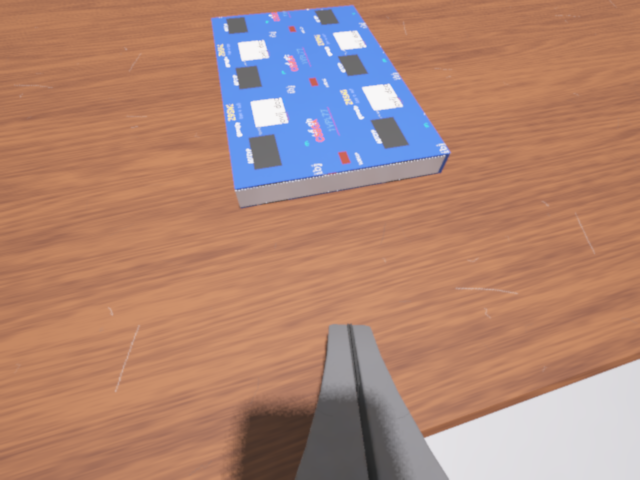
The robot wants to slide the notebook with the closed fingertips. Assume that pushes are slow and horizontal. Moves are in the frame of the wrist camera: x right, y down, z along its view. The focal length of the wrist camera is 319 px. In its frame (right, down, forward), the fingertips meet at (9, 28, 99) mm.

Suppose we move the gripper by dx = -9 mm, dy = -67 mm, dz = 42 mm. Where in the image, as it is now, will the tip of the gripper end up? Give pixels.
(320, 152)

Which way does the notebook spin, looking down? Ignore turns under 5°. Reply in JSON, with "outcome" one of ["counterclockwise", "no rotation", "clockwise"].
{"outcome": "no rotation"}
